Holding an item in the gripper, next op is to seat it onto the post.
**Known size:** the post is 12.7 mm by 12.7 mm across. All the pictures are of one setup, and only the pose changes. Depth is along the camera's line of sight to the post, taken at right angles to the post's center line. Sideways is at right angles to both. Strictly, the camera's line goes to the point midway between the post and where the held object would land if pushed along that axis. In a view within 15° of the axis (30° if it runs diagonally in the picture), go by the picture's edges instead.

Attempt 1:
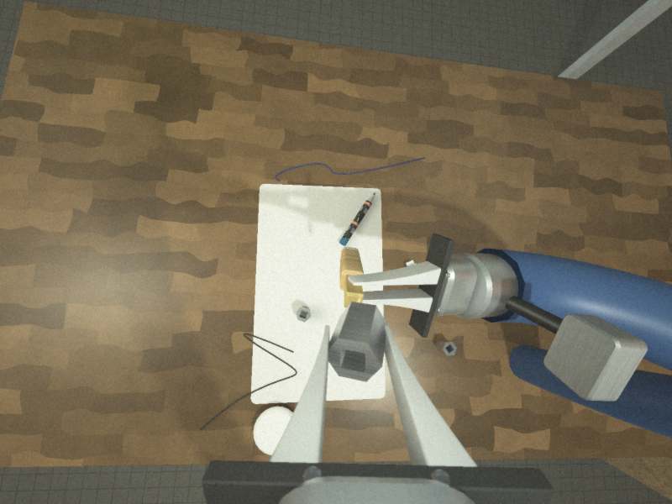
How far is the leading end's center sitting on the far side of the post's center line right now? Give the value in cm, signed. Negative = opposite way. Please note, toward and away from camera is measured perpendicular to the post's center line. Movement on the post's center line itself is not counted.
-0.01
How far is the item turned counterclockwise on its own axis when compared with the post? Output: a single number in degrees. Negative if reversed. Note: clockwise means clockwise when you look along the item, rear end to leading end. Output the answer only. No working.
8
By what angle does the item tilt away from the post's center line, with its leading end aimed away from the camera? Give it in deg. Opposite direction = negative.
-5
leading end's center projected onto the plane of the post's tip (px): [360, 301]
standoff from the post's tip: 2.54 cm

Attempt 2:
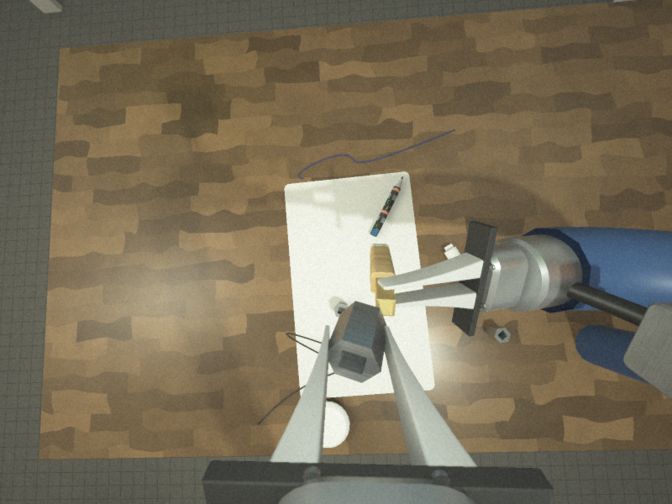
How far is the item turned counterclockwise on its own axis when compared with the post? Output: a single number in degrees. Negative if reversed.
-9
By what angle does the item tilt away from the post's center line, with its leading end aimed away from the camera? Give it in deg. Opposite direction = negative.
-6
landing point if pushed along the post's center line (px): [364, 308]
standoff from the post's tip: 1.39 cm

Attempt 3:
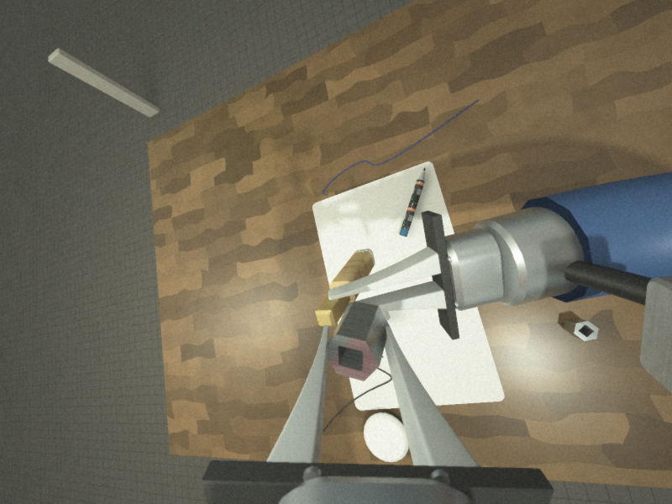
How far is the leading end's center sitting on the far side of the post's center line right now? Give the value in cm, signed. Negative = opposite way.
-1.65
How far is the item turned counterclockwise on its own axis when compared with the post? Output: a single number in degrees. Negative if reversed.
-15
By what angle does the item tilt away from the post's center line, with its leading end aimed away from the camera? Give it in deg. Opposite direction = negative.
0
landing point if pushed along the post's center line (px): [365, 320]
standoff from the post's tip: 0.02 cm

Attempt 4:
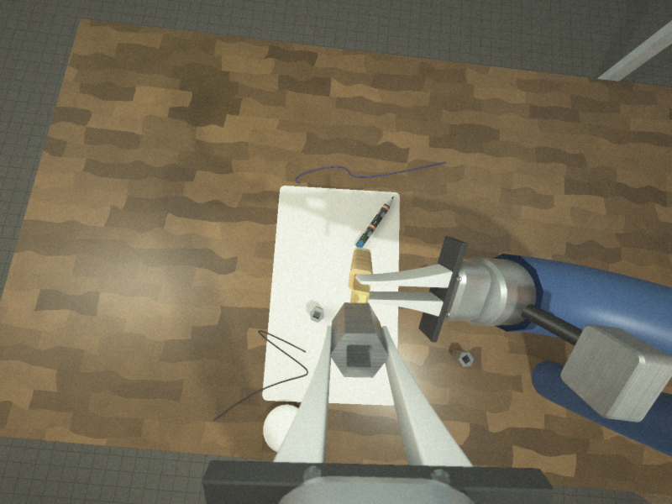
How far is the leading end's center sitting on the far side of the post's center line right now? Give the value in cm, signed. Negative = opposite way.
0.19
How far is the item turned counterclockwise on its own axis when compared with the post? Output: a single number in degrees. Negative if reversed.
9
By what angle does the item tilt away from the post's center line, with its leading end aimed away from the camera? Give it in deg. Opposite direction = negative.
0
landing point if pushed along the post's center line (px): [357, 302]
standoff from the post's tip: 2.61 cm

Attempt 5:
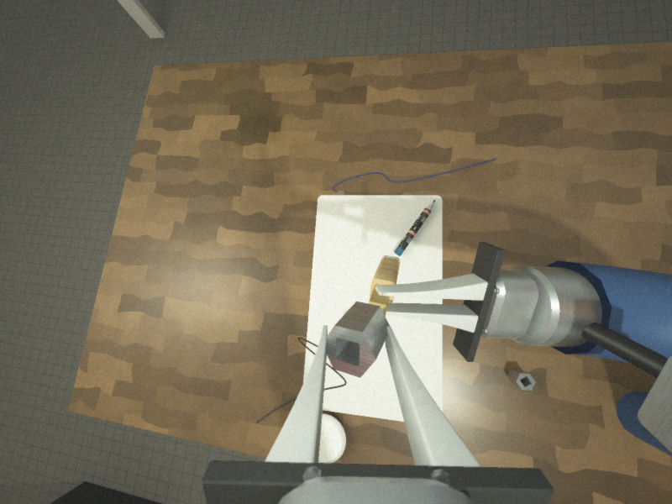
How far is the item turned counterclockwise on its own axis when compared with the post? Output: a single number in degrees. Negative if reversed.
5
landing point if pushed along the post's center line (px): [371, 311]
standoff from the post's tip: 1.55 cm

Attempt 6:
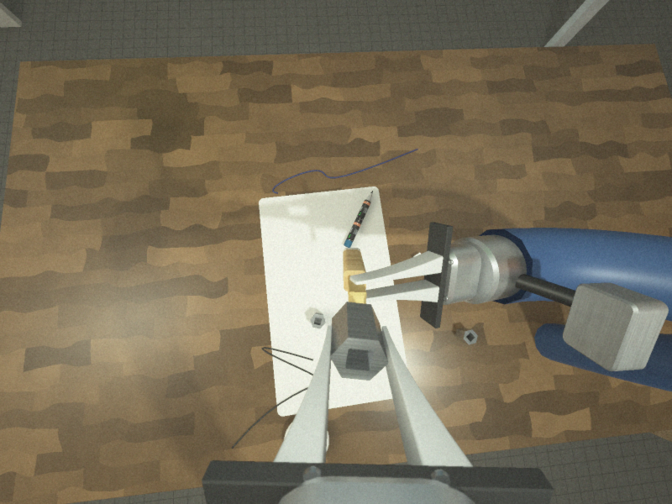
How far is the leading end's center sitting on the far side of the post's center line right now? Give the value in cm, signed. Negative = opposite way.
0.03
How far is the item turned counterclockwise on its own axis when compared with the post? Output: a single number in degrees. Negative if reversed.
-7
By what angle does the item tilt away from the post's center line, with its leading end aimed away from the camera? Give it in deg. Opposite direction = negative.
-5
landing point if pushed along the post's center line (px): [354, 302]
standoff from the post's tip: 2.48 cm

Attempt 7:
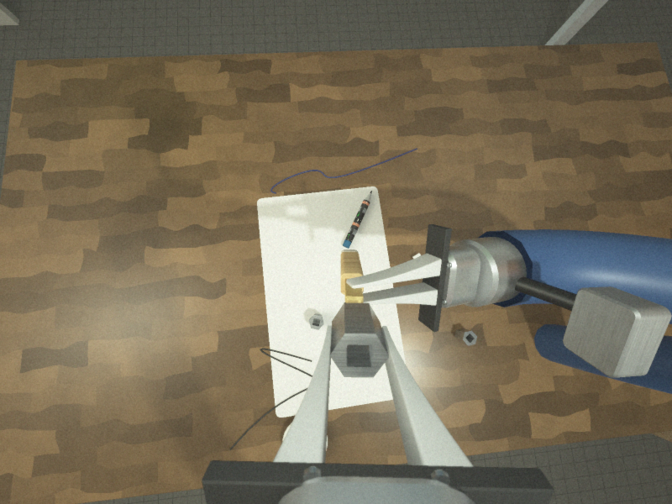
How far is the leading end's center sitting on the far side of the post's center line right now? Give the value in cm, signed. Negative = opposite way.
0.00
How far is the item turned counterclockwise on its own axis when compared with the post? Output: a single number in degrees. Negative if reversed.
0
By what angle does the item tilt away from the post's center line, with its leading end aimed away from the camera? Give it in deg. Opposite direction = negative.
0
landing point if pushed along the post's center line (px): [354, 305]
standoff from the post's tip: 2.05 cm

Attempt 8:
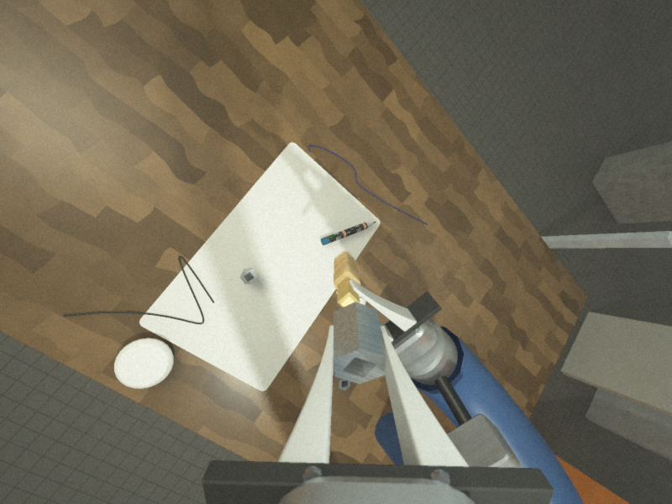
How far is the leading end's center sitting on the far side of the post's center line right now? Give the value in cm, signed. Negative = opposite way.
-0.50
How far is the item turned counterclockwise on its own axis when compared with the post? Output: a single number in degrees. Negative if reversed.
20
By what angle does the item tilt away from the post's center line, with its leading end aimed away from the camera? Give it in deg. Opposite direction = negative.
-17
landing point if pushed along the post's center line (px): [352, 297]
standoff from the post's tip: 3.05 cm
